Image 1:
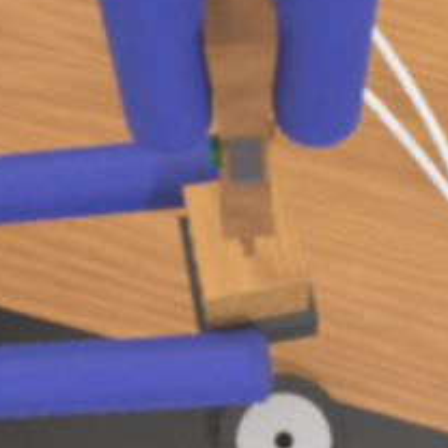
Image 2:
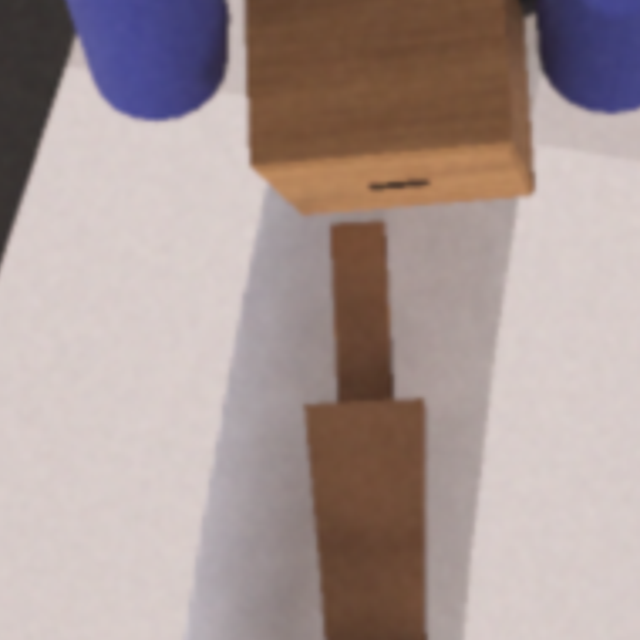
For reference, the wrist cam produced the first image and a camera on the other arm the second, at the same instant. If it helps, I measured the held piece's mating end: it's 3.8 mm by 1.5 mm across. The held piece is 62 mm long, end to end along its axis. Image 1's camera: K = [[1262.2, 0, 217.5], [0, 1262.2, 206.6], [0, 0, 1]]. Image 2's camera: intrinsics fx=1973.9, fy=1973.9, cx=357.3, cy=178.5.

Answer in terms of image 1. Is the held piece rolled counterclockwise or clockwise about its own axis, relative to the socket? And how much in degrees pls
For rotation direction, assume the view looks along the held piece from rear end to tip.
Clockwise, 7 degrees
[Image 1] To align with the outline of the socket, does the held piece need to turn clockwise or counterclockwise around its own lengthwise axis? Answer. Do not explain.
Counterclockwise
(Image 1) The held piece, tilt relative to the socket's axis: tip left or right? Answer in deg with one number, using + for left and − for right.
0
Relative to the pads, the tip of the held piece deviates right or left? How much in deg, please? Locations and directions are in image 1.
0 degrees
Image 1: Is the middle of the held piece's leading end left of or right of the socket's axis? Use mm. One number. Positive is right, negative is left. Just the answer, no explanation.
0
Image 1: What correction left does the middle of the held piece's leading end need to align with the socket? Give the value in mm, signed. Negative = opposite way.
0
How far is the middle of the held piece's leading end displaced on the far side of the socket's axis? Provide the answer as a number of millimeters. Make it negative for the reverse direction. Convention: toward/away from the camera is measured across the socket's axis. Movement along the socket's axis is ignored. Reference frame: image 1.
-3
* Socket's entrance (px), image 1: [245, 231]
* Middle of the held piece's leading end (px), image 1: [248, 244]
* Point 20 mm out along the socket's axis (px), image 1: [242, 173]
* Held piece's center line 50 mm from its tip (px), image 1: [241, 69]
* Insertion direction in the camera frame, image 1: [0.04, 0.39, 0.92]
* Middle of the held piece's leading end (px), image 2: [357, 224]
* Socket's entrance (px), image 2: [398, 185]
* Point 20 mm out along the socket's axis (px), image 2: [413, 476]
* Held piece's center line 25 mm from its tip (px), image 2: [374, 594]
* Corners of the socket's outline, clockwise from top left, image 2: [366, 184], [426, 179], [430, 185], [371, 190]
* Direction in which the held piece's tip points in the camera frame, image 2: [-0.04, -0.97, 0.23]
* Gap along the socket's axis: 3 mm
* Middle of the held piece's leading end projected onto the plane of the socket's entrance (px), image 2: [356, 188]
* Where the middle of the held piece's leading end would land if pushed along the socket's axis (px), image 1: [248, 251]
